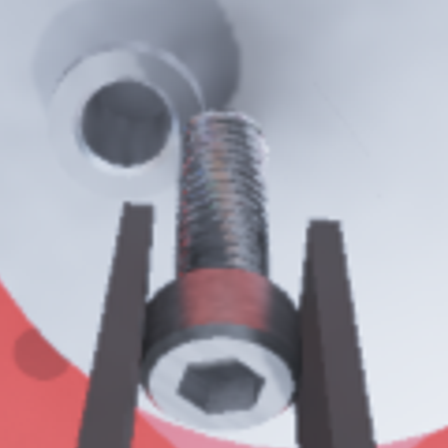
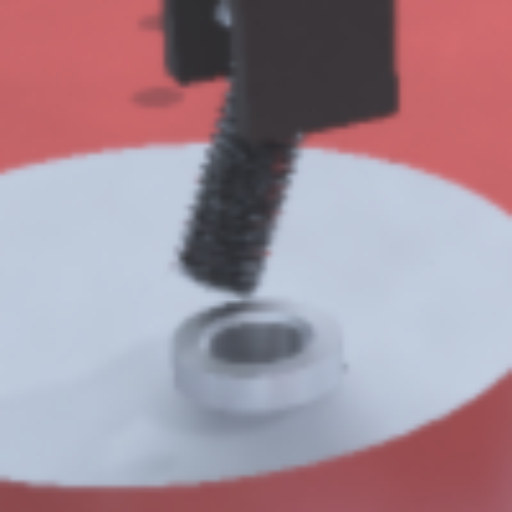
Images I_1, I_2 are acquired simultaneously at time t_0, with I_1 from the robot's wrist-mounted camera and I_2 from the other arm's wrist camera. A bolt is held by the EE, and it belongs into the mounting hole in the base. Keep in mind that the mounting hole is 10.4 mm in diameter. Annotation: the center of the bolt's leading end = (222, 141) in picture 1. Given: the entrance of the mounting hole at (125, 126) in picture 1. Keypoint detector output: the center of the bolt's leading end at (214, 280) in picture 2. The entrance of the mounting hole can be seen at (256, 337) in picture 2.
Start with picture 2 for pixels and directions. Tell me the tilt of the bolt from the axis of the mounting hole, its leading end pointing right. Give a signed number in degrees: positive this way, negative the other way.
-20
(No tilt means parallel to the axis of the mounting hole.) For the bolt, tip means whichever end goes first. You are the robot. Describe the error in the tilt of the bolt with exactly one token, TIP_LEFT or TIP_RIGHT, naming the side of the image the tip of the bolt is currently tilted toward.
TIP_LEFT
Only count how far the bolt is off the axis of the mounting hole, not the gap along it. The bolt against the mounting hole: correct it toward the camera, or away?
toward the camera
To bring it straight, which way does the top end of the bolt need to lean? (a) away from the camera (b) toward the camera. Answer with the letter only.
b
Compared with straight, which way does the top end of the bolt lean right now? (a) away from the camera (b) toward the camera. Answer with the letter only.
a
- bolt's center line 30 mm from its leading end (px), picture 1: (221, 342)
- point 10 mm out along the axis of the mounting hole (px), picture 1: (119, 154)
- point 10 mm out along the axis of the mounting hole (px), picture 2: (250, 250)
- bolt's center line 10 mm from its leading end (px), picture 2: (240, 192)
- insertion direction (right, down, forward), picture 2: [-0.01, 0.89, 0.46]
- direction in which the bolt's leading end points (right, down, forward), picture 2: [-0.31, 0.93, 0.21]
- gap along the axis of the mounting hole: 1.9 mm
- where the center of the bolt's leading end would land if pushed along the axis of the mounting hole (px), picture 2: (215, 296)
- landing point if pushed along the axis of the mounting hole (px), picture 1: (222, 136)
